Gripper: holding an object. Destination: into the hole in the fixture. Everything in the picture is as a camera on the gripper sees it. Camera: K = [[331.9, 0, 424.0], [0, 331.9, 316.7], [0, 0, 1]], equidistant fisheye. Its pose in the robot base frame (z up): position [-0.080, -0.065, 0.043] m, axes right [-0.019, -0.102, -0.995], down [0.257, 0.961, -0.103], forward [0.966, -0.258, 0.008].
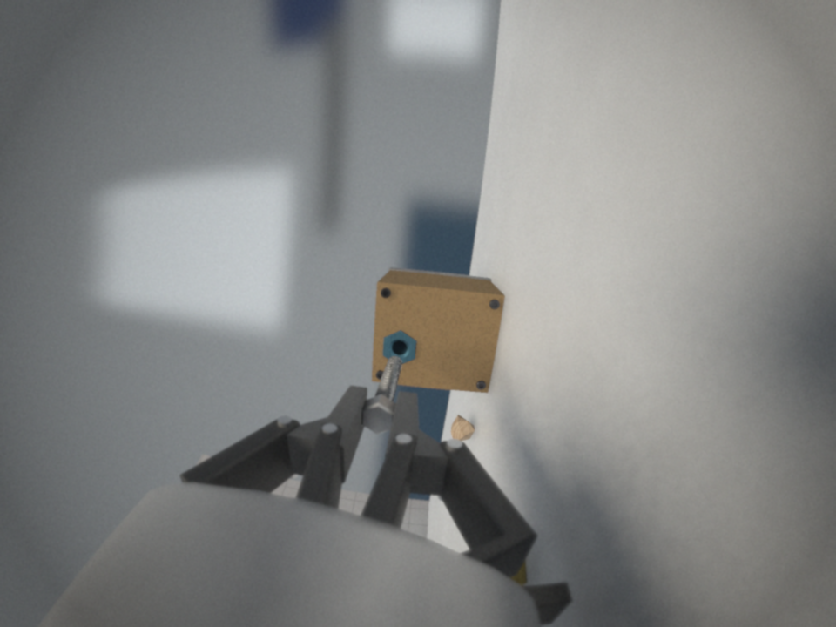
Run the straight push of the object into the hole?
Yes. It's lined up and straight, so push it straight in.
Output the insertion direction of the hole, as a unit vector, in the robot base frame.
[0.86, -0.51, 0.00]
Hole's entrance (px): (399, 348)
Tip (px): (395, 362)
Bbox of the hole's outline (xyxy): [391, 341, 407, 356]
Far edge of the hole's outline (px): (397, 355)
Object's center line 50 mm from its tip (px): (379, 413)
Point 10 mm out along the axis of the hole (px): (397, 355)
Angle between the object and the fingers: 0.2°
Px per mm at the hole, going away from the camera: 1.6
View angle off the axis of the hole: 21.7°
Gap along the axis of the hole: 0.0217 m
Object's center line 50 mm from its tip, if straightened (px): (379, 413)
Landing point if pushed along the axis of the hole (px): (399, 348)
